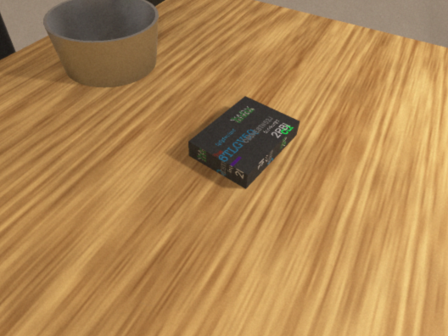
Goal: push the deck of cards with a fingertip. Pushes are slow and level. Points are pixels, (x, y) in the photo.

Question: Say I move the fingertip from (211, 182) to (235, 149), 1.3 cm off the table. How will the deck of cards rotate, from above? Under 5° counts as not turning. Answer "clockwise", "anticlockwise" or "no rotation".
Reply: no rotation
